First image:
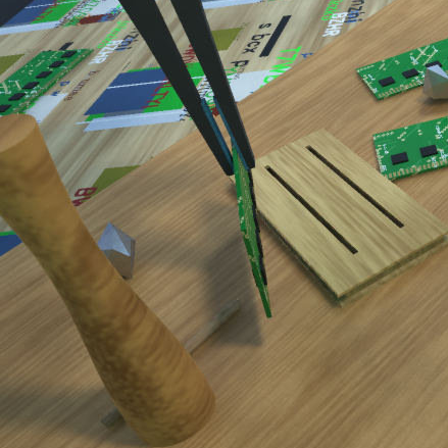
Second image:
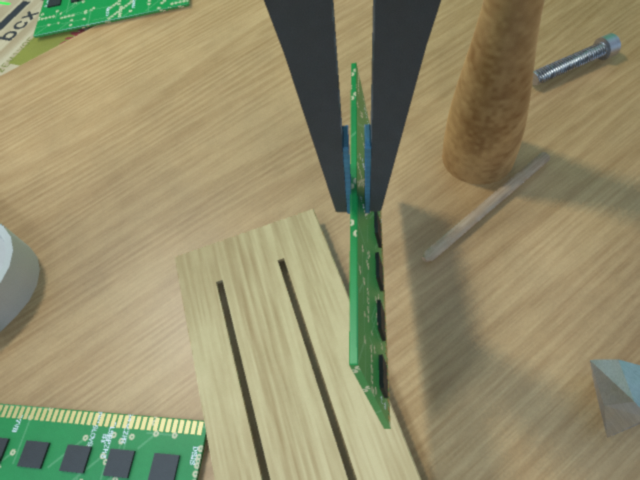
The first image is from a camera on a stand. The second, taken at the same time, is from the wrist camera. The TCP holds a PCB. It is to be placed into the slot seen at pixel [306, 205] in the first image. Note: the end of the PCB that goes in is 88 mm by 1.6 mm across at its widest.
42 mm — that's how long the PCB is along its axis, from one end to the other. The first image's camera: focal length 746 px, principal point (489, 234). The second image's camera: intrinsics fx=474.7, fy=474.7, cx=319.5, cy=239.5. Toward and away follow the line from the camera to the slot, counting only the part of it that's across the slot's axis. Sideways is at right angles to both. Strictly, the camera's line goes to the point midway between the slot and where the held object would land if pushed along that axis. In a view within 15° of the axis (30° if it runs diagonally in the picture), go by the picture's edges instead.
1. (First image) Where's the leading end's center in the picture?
(258, 235)

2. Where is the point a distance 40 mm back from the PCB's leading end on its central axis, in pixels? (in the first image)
(235, 152)

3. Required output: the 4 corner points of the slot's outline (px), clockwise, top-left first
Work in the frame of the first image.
(265, 168), (269, 166), (356, 250), (351, 252)

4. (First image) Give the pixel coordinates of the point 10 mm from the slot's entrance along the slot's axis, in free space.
(299, 187)

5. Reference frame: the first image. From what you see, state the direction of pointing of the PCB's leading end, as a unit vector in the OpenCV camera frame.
[0.00, 0.73, 0.68]

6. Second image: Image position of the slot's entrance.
(321, 383)

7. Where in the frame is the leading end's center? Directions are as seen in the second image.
(381, 273)

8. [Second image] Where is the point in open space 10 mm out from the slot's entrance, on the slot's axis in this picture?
(316, 374)

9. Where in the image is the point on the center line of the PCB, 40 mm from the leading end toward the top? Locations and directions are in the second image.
(355, 182)

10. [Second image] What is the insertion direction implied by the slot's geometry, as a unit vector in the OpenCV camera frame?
[0.13, 0.51, 0.85]

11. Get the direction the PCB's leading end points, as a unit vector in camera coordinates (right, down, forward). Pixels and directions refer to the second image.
[0.25, 0.58, 0.78]

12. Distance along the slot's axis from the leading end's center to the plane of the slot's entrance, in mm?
12.2 mm

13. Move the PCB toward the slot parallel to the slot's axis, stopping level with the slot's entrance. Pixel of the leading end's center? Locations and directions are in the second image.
(382, 290)

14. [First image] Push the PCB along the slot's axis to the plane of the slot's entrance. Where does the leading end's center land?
(268, 259)

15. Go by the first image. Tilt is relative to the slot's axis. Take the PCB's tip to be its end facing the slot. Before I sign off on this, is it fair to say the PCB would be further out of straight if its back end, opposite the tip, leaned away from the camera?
No

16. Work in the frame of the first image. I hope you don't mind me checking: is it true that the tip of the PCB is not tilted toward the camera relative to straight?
Yes

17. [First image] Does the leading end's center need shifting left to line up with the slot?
No

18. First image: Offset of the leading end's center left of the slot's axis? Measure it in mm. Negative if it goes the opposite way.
22.3

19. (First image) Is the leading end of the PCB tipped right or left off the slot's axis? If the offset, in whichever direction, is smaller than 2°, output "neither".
Left

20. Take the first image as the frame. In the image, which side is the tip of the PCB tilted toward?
Left

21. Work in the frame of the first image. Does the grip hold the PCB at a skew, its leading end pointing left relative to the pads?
Yes

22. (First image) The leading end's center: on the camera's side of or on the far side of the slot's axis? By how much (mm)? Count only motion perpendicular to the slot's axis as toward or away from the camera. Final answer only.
Camera's side, 26.1 mm

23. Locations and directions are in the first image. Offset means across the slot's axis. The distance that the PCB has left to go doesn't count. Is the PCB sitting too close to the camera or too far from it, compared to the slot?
Too close

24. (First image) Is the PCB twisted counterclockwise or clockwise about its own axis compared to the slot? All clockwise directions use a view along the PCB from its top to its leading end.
Clockwise

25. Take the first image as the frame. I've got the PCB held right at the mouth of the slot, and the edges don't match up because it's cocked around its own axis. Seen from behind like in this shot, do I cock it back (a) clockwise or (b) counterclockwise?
b

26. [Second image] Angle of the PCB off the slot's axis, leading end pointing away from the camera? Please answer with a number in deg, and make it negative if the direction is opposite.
-7
